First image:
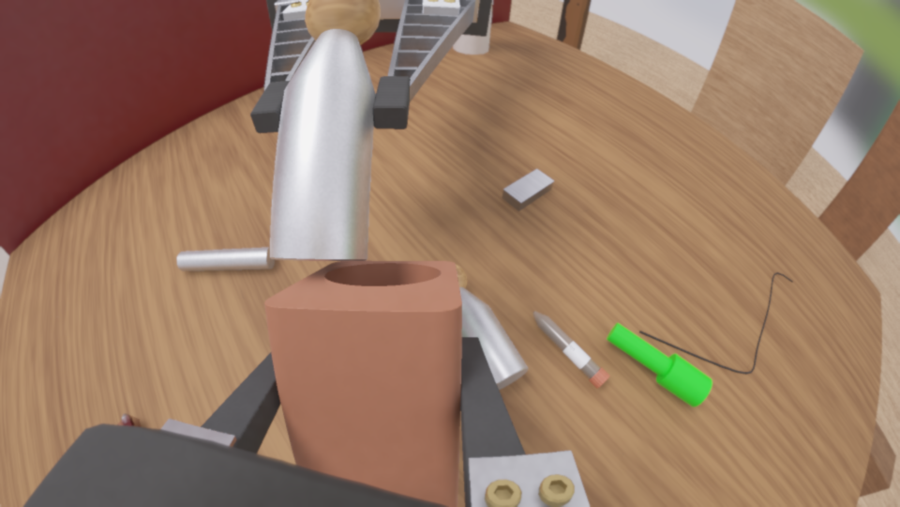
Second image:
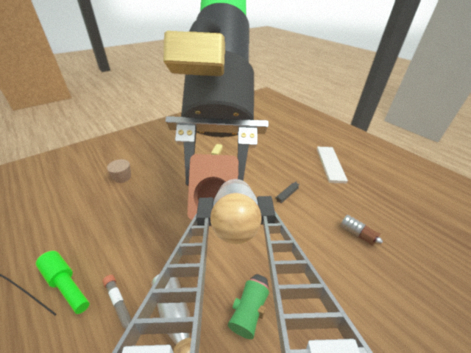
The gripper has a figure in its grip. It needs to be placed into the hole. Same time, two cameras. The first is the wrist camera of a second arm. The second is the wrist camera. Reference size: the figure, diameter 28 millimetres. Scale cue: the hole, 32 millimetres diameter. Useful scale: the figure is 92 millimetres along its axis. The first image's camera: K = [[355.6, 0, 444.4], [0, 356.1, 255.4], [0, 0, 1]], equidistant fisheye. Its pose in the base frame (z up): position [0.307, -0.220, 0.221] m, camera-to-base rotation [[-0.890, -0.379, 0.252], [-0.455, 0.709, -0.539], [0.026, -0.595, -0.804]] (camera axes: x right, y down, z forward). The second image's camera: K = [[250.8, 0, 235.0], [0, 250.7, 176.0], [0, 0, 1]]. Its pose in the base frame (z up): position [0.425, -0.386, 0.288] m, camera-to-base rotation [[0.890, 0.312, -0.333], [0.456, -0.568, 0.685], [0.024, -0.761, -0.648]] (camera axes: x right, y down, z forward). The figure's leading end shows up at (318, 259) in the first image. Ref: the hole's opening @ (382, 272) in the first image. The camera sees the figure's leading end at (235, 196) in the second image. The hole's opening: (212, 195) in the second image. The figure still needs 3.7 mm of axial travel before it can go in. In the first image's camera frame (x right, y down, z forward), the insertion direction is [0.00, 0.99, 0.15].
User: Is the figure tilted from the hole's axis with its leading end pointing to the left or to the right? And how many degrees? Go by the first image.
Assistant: 3° left
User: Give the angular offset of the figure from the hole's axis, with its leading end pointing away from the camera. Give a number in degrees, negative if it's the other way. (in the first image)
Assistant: -7
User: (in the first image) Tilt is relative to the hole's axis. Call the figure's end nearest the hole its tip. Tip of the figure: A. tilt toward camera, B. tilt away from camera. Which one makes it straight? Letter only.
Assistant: B
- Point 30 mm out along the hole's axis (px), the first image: (381, 162)
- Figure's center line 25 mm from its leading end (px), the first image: (322, 171)
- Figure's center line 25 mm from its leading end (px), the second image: (235, 200)
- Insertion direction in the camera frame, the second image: [-0.03, 0.08, 1.00]
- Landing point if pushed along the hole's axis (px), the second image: (235, 196)
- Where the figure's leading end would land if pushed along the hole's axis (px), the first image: (319, 272)
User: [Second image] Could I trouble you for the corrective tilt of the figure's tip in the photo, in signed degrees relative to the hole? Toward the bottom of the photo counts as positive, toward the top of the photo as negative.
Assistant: +8°
